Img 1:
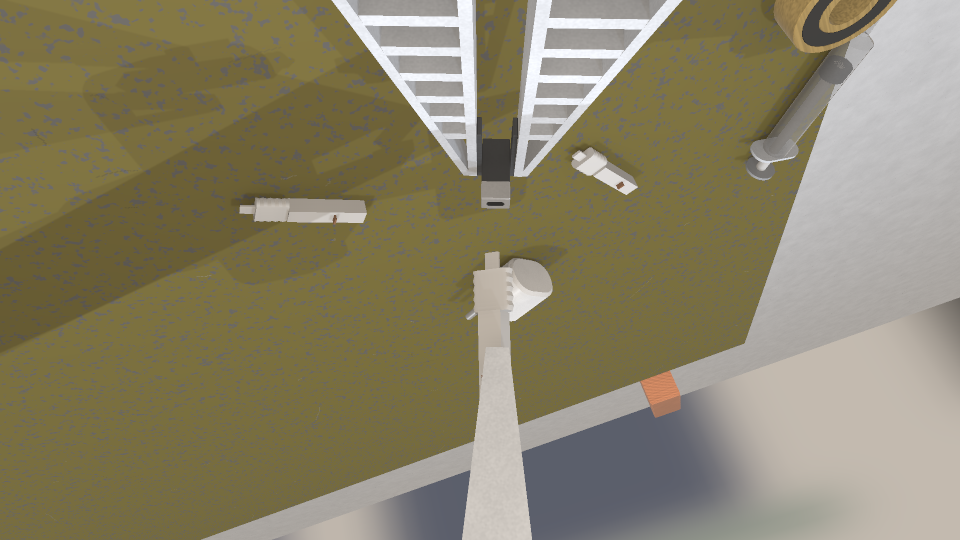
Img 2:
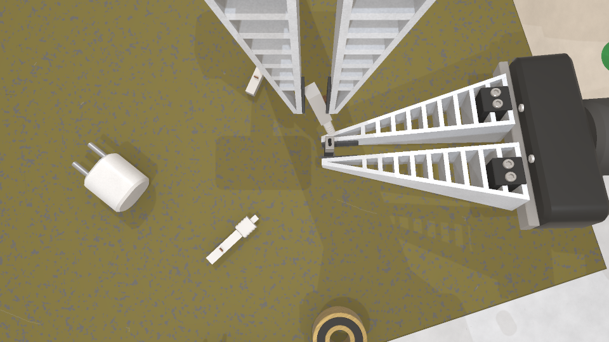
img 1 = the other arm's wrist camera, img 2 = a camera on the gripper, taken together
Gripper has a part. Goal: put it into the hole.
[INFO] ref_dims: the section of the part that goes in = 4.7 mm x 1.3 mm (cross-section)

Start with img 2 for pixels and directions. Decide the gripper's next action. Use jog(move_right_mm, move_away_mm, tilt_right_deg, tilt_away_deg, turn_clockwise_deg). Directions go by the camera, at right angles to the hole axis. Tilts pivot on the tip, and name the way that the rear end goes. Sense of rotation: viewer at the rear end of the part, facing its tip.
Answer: jog(0.9, -0.7, 13, 4, 25)
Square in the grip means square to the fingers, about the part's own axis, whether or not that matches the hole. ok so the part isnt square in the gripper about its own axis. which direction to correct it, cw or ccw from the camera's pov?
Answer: cw
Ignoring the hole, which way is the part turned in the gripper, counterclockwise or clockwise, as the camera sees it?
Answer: It's turned counterclockwise in the gripper.
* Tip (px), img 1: (492, 252)
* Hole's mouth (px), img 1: (495, 204)
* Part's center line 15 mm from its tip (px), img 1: (493, 301)
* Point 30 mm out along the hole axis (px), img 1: (494, 289)
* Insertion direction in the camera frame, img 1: [0.02, -0.89, 0.46]
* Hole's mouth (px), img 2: (329, 142)
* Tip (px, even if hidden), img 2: (330, 129)
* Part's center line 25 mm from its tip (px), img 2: (321, 112)
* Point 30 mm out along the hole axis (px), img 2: (332, 121)
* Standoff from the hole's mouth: 17.2 mm
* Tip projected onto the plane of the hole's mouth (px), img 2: (328, 141)
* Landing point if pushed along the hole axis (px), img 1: (492, 205)
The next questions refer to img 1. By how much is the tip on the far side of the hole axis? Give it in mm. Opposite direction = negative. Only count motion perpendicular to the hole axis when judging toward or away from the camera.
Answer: 0.8
